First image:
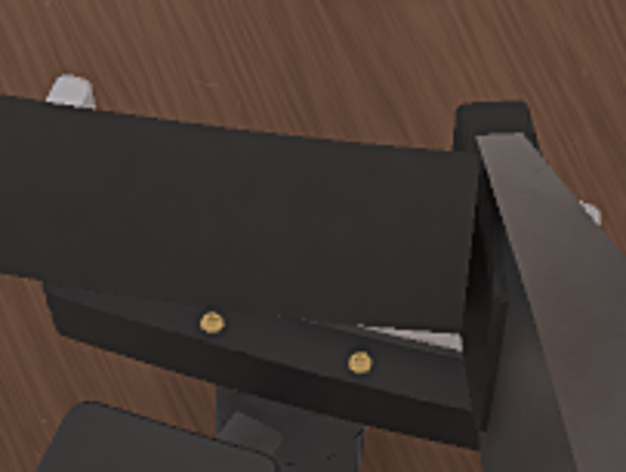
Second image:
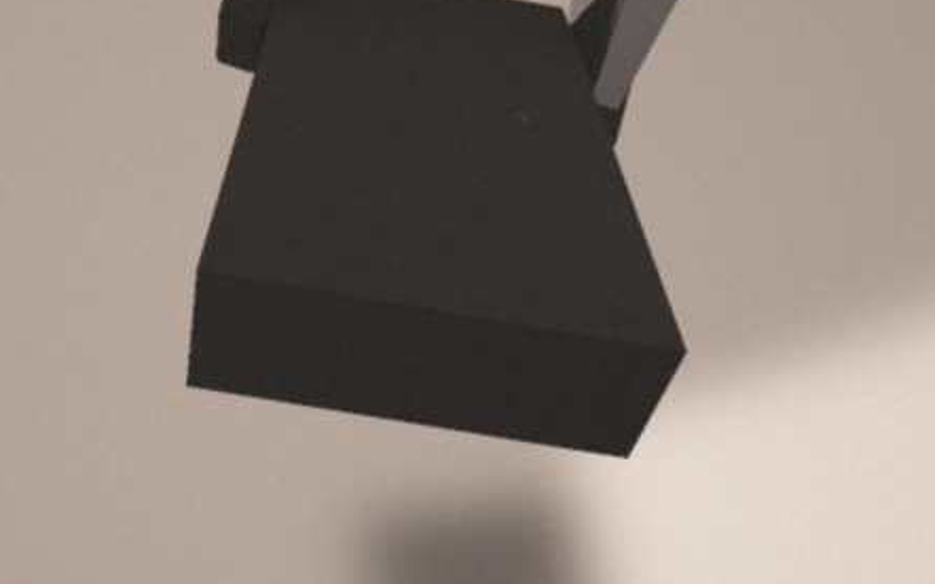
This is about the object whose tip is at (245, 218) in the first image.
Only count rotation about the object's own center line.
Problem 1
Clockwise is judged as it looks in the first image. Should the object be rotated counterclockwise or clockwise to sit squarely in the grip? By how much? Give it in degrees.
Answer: Counterclockwise, 8°
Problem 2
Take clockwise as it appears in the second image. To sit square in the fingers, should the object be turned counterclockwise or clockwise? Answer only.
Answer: Clockwise
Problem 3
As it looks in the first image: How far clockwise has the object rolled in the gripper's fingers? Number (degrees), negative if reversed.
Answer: 8
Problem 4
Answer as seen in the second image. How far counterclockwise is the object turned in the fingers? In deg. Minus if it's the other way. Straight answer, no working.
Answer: 8
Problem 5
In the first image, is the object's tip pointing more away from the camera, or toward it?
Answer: Away
